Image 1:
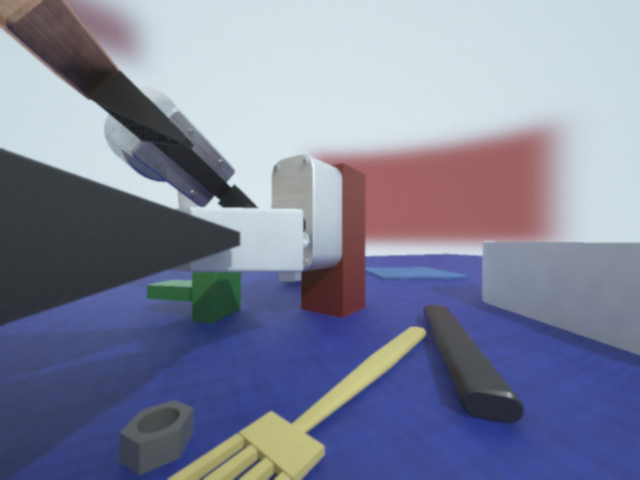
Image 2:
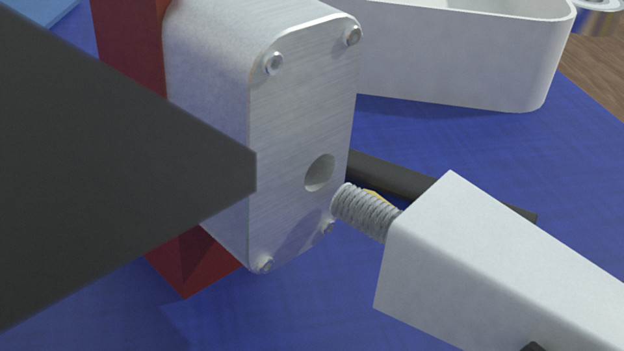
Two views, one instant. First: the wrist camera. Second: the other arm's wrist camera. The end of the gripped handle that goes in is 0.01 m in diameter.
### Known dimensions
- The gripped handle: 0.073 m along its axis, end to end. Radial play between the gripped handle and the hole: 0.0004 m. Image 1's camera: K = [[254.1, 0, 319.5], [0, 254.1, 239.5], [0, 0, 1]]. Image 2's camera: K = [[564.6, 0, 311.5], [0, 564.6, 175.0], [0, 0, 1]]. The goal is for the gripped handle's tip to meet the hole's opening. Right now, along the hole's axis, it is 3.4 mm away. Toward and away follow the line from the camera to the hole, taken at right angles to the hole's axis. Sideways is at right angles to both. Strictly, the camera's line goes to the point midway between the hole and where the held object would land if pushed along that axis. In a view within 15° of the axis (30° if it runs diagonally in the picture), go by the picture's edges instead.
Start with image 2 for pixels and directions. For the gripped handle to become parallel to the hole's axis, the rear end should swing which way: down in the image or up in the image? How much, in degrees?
5° down
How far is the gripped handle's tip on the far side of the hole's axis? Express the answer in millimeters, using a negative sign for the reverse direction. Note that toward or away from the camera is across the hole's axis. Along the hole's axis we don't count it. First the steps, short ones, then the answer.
Image 2: leading end at (340, 198), hole at (319, 172)
Image 1: leading end at (302, 241), hole at (298, 225)
Let g be the gap along the axis, d the offset away from image 2's camera, and s the offset downward in image 2
s ≈ 2.4 mm
In image 2 it looks 8.3 mm out along the axis: 0.84 g + 0.54 d - 0.01 s = 8.3
In image 1 it looks -2.4 mm out along the axis: 0.64 g - 0.58 d + 0.5 s = -2.4
Solving: g = 3.5 mm, d = 10.0 mm
Answer: +10.0
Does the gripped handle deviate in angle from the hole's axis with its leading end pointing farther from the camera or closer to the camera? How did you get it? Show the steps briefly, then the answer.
If it were straight, the gripped handle would be seen about 61° from end-on
It's seen about 66° from end-on
Its rear end leans 66 - 61 = 5° farther from the camera, so its leading end points closer to the camera
Answer: closer
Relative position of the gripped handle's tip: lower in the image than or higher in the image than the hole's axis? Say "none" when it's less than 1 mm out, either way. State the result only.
lower
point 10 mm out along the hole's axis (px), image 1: (286, 224)
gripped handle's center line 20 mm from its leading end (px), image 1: (279, 240)
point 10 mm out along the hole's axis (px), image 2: (349, 192)
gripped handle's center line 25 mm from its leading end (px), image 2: (423, 245)
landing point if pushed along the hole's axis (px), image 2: (331, 192)
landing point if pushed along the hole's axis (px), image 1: (305, 241)
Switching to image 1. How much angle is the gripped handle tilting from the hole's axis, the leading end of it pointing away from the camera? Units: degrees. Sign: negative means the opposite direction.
+7
